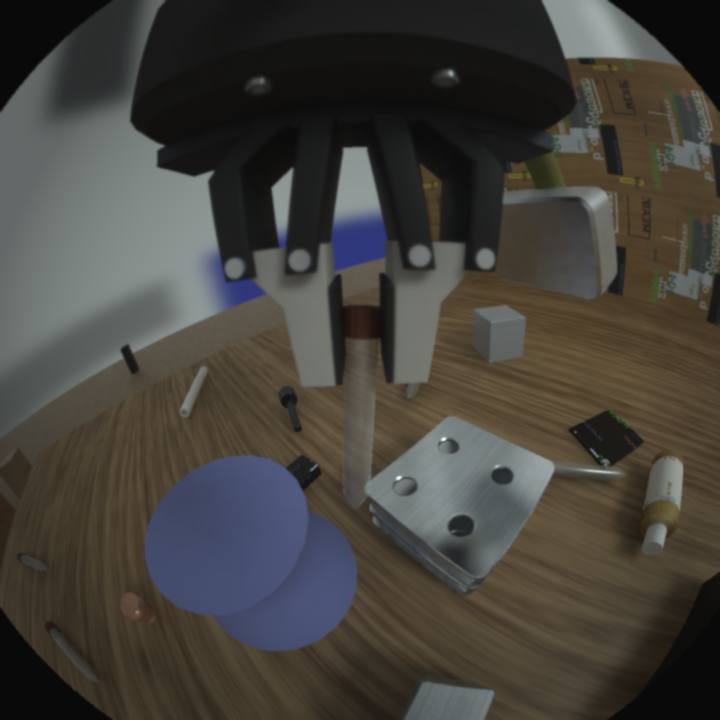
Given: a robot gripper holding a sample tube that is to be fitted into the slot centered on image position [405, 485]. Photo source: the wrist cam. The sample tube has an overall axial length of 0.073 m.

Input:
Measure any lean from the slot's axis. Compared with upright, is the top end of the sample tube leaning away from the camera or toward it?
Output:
away

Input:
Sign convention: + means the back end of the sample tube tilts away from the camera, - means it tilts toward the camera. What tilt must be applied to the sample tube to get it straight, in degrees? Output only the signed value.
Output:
-10

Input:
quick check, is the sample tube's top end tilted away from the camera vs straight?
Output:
yes

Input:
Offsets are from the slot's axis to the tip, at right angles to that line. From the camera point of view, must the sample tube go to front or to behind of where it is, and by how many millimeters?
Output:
To behind, 16.4 mm

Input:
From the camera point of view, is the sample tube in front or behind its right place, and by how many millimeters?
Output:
In front, 16.4 mm

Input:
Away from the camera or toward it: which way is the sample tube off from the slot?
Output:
toward

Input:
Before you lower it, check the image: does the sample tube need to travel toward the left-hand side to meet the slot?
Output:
No

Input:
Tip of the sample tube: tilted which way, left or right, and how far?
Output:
13° to the left

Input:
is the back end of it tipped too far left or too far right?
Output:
right

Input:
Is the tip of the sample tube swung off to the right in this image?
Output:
No.
